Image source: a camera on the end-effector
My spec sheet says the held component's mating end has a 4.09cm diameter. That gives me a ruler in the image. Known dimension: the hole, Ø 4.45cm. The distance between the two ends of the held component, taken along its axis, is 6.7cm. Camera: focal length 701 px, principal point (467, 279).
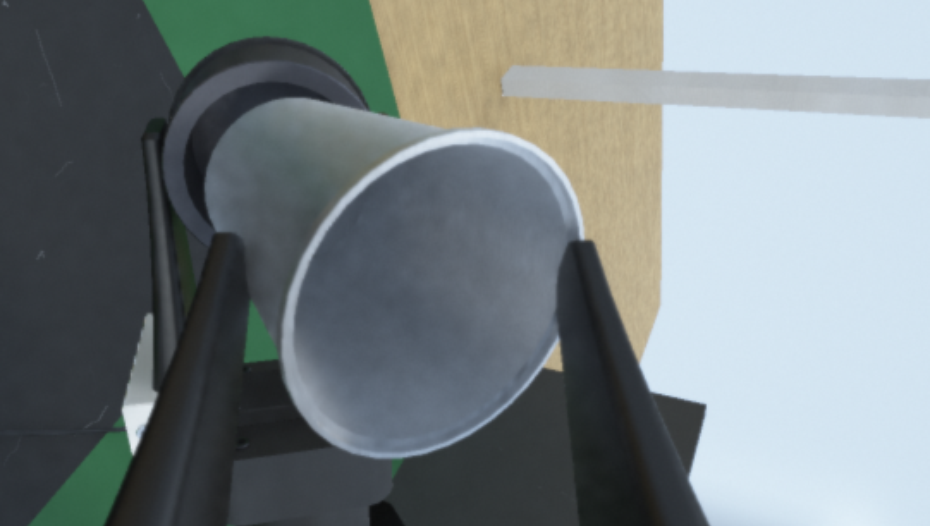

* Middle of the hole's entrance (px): (278, 172)
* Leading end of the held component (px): (293, 185)
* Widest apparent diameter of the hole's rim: 185 px
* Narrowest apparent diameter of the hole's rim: 171 px
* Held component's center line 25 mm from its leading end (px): (340, 221)
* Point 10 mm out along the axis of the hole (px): (280, 184)
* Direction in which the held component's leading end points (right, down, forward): [-0.57, -0.40, 0.72]
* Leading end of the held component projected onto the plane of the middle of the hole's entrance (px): (291, 169)
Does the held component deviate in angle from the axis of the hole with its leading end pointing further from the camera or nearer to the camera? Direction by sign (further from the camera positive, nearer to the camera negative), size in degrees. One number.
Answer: -2
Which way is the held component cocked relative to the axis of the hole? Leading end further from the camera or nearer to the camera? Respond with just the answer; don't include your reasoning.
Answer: Nearer
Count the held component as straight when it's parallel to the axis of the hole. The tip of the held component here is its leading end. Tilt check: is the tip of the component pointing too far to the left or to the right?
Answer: left
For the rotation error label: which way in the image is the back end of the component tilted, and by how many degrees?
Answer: Right, 20°
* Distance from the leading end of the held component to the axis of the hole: 3 mm
